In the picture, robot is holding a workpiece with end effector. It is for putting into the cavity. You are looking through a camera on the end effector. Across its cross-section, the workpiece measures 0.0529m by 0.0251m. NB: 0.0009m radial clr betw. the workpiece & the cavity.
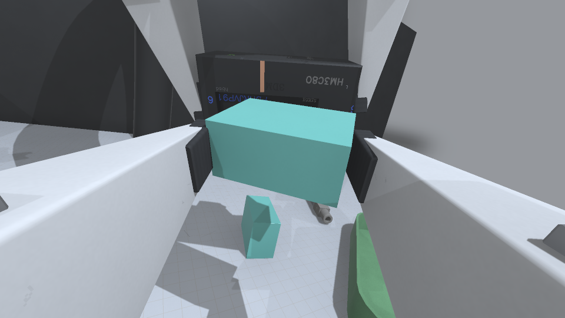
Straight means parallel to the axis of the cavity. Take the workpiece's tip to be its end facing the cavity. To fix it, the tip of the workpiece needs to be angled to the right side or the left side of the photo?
It needs to be angled to the left side.
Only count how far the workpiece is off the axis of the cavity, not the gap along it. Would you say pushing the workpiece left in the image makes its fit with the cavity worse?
No
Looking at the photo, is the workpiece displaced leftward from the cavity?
No
